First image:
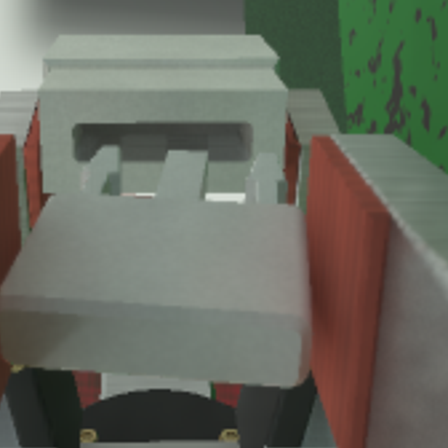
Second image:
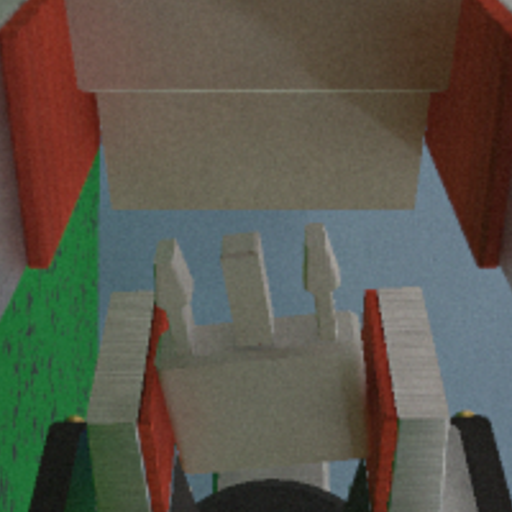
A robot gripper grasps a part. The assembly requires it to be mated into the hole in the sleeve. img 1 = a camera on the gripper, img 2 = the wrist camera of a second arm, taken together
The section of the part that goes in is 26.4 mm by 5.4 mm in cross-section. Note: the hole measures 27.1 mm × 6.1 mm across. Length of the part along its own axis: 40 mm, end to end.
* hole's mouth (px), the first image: [162, 142]
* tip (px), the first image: [188, 167]
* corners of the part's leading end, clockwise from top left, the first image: [101, 145], [277, 153], [275, 190], [103, 181]
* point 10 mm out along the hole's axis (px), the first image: [163, 161]
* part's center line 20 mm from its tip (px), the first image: [171, 240]
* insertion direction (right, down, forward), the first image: [0.00, -0.37, 0.93]
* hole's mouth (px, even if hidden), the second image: [263, 168]
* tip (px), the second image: [239, 242]
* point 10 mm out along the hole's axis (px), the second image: [263, 225]
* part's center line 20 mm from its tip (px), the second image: [259, 352]
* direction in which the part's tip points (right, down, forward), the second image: [-0.14, -0.90, -0.40]
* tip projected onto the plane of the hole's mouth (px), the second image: [237, 168]
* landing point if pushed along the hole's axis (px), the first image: [184, 142]
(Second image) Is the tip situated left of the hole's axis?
yes
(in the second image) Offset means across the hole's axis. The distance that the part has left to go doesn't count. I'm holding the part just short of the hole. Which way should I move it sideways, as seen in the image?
Right.
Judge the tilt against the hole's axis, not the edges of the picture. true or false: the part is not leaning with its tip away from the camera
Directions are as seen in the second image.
false
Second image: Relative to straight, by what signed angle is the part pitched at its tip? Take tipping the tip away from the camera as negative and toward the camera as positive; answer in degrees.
-8°
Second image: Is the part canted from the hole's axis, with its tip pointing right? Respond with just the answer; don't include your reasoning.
no
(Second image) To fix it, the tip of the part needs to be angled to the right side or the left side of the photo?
It needs to be angled to the right side.
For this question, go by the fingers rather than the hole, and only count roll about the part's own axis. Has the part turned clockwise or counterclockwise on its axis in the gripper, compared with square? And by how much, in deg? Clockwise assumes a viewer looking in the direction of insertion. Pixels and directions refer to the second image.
1° counterclockwise
